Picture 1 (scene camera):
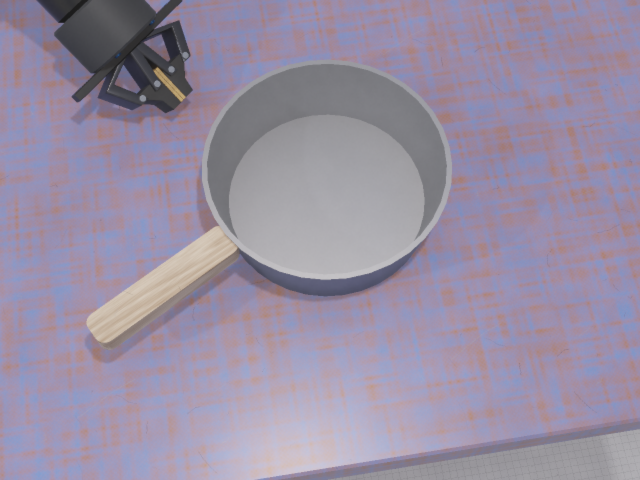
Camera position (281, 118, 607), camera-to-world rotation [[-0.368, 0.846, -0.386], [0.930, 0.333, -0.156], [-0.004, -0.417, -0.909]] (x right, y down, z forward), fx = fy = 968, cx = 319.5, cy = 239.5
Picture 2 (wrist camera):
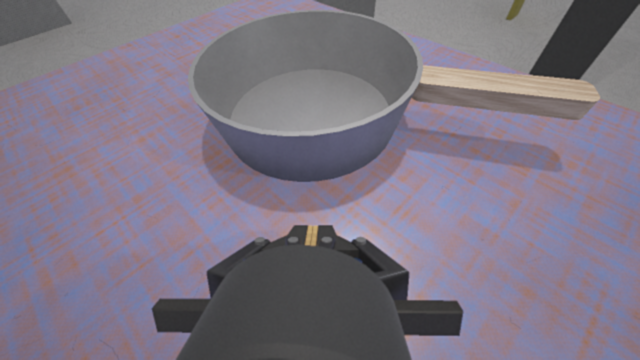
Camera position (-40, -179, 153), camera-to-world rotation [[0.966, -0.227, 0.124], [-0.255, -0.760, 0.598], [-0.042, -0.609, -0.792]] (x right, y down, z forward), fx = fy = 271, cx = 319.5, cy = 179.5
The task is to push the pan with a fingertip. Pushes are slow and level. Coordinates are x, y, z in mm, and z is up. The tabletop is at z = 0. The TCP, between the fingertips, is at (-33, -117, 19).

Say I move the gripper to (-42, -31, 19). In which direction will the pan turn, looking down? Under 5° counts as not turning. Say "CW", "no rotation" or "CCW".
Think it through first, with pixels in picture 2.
The push goes from (313, 242) to (273, 137).
In picture 2, it goes mostly up.
The center of mass is at (315, 99).
The push's line passes left of the center of mass.
Pushing up, left of the center of mass, turns it clockwise.
Answer: CW

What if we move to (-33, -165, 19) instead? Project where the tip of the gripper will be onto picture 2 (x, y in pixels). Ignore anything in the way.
(340, 343)

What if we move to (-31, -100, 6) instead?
(311, 224)

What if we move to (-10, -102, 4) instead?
(346, 221)

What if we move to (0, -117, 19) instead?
(372, 226)

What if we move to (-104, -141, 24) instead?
(166, 328)
